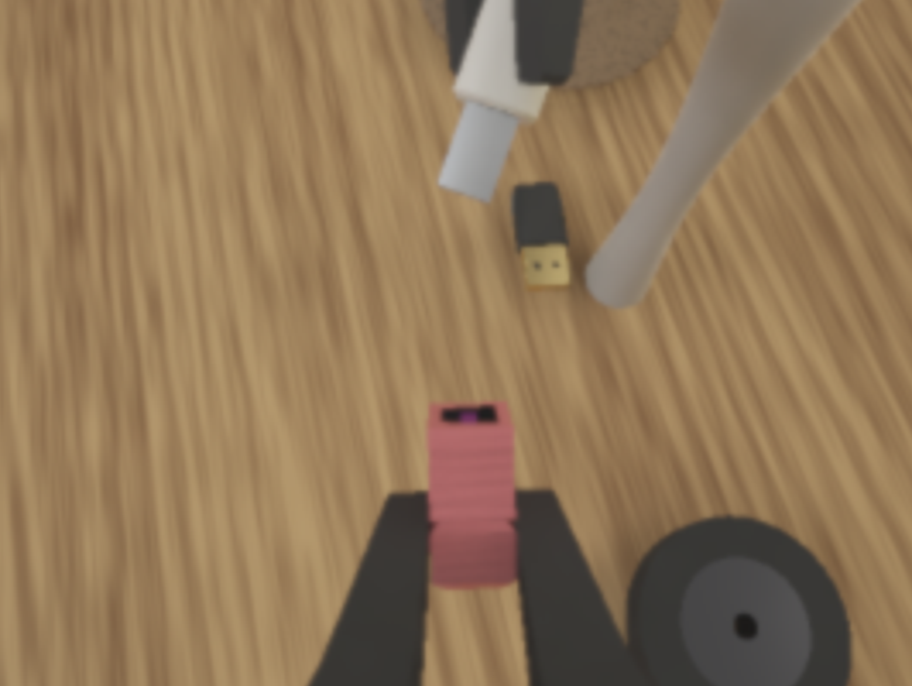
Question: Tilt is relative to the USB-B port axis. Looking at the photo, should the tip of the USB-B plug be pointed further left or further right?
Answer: It should be pointed further right.
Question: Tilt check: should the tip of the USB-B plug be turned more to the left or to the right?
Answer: right
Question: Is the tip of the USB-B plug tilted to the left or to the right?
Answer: The tip is tilted to the left.
